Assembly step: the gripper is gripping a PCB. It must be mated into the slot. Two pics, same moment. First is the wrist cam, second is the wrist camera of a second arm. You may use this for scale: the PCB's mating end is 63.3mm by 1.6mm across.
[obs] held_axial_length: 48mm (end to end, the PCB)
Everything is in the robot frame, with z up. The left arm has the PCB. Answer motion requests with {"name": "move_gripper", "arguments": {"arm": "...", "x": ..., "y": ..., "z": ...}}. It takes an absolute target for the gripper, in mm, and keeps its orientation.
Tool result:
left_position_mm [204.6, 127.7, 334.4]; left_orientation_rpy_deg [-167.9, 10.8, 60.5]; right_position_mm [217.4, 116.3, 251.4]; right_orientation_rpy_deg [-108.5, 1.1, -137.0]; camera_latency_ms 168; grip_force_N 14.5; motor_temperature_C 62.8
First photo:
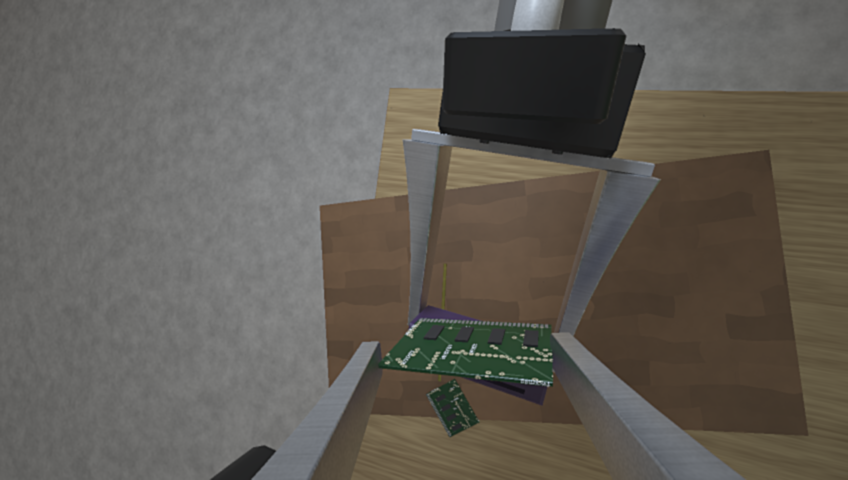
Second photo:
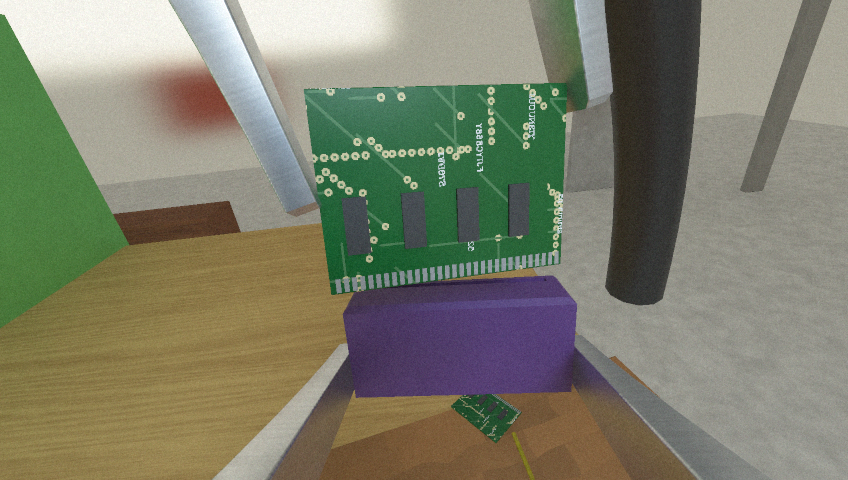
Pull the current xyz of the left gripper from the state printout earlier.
[204.6, 127.7, 334.4]
